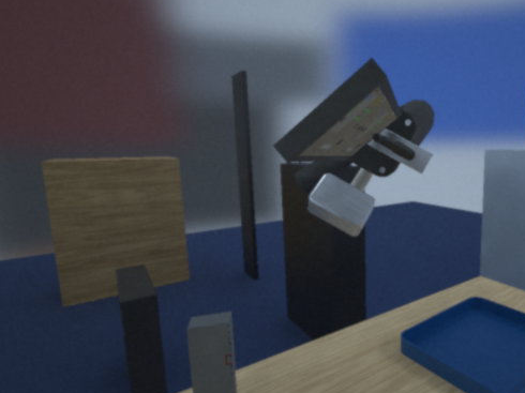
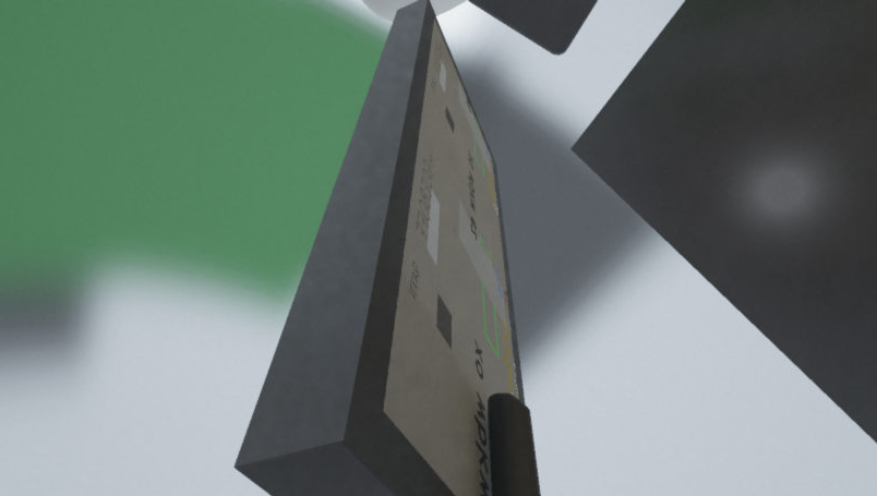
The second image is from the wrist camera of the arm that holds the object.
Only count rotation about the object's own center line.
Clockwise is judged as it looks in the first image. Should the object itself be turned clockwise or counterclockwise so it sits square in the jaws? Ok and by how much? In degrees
counterclockwise, 22°
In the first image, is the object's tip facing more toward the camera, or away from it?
toward
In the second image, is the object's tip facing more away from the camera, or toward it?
away
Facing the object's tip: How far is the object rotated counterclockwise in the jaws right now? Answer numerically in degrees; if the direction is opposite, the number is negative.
-22
